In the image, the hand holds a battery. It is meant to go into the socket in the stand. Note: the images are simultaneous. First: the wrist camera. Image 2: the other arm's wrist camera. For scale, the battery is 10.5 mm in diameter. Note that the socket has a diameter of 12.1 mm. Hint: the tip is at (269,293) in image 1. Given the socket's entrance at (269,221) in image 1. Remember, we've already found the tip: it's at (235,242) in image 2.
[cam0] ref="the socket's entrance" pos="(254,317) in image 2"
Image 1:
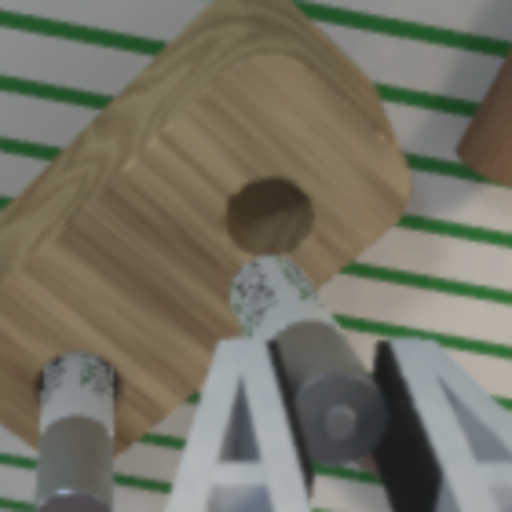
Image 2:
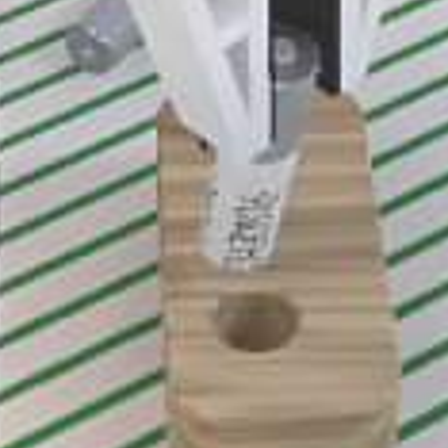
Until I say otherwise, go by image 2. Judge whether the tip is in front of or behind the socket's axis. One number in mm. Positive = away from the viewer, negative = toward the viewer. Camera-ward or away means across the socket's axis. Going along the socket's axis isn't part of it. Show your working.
Image 2: tip at (235,242), socket at (254,317)
Image 1: tip at (269,293), socket at (269,221)
Let g be the gap along the axis, d the offset away from image 2's camera, and s the offset to the right in image 2
s ≈ -2.9 mm
In image 2 it looks 10.6 mm out along the axis: 0.68 g + 0.74 d = 10.6
In image 1 it looks -1.9 mm across the axis (right is positive): -0.88 d - 0.48 s = -1.9
Solving: g = 11.5 mm, d = 3.7 mm
Answer: 3.7
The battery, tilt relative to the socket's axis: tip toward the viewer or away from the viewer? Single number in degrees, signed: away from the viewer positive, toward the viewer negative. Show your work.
If it were straight, the battery would be seen about 44° from end-on
It's seen about 34° from end-on
Its back end leans 44 - 34 = 10° toward the viewer, so its tip points away from the viewer
Answer: 10
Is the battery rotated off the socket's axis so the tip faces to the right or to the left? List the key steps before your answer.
Tip at (235,242)
30 mm back along its center line: (265,118)
If it were straight, that would be at (236,85)
The difference has a component of 28.6 px to the right
At about 7.55 px/mm, that's 28.6 / 7.55 = 3.8 mm
Its back end leans asin(3.8 / 30) = 7° that way, so its tip points to the left
Answer: left
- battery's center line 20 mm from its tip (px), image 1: (296,343)
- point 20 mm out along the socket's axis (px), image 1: (284,294)
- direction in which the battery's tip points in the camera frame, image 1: [0.00, -0.32, 0.95]
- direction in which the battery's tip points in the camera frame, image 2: [-0.06, 0.61, 0.79]
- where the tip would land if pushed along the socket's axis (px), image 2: (234,297)
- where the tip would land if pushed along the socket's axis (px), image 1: (261,251)
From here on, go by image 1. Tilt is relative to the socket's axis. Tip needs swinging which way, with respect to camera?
Toward the camera.
